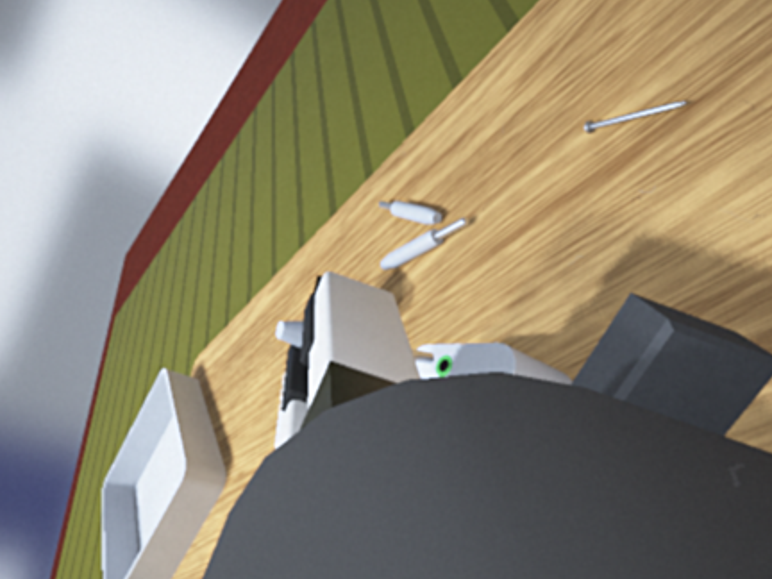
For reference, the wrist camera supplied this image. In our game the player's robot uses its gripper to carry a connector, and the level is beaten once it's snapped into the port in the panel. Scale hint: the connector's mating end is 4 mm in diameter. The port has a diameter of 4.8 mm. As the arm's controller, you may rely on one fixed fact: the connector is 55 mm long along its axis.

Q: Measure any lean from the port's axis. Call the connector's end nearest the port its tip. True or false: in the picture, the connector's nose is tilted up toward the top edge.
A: True
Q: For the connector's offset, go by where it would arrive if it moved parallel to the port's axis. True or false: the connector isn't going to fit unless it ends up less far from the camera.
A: False
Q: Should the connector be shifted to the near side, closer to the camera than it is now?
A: No
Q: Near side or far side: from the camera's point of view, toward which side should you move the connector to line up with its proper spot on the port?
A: Far side
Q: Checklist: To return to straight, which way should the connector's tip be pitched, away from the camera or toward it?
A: The tip should be pitched 4.3° away from the camera.
